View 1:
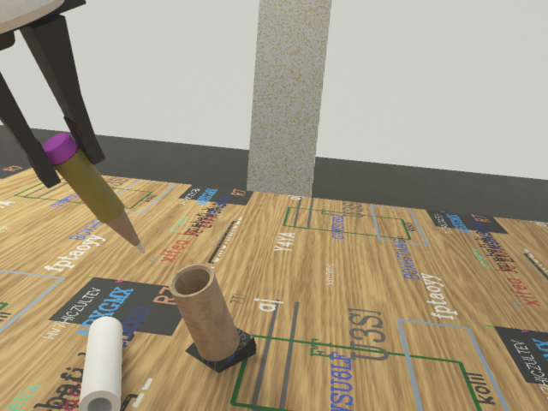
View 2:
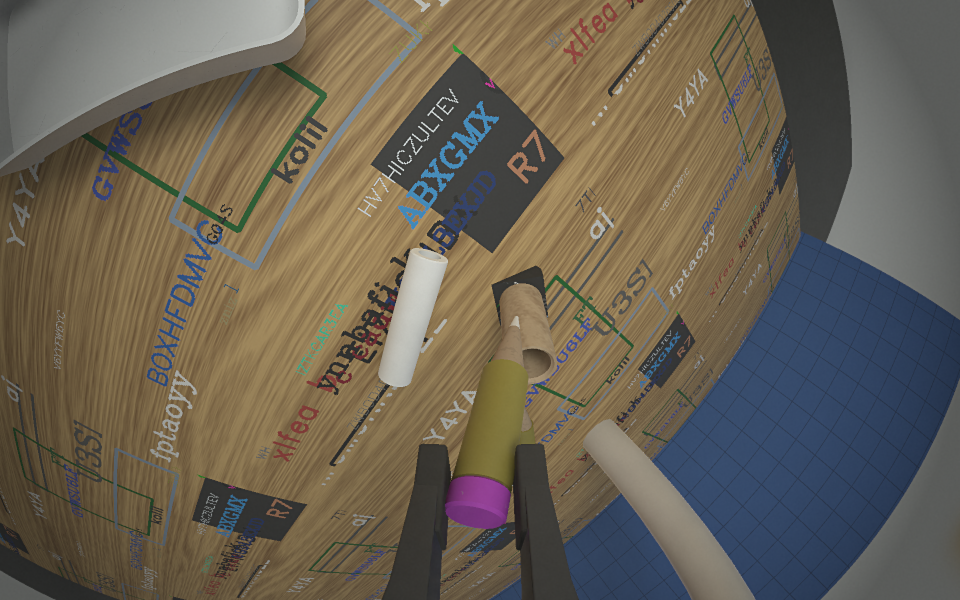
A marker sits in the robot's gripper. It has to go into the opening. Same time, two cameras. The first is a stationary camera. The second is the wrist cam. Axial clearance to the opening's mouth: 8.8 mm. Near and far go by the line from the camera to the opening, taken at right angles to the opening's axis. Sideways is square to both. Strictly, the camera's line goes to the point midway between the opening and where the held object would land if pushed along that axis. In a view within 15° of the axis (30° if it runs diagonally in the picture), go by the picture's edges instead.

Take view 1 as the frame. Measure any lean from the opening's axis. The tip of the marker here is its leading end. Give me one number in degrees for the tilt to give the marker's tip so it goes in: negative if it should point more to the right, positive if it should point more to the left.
+11°
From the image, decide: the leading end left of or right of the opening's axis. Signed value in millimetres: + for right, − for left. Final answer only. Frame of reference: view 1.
-20.7
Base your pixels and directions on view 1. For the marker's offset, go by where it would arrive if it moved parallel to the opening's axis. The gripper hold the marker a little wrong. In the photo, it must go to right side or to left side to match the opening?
Right side
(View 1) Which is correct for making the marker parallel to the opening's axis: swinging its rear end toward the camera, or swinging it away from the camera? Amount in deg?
1 degree away
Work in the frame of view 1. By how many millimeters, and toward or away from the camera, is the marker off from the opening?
37.6 mm away from the camera.
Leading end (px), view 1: [144, 252]
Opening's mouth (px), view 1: [191, 279]
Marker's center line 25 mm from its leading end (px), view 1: [124, 228]
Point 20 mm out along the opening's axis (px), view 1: [181, 257]
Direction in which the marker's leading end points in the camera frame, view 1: [0.37, 0.69, 0.62]
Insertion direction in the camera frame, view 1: [0.22, 0.79, 0.57]
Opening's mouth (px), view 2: [530, 366]
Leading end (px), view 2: [516, 317]
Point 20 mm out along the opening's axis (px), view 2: [534, 392]
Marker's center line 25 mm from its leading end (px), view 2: [509, 351]
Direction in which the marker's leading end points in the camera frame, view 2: [0.20, -0.53, 0.82]
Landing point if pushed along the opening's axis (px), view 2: [515, 306]
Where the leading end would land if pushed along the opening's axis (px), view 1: [148, 261]
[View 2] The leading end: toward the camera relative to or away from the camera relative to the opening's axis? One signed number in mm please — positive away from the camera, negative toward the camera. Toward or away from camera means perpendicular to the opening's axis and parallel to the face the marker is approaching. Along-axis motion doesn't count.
-42.7
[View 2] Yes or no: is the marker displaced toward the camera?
Yes
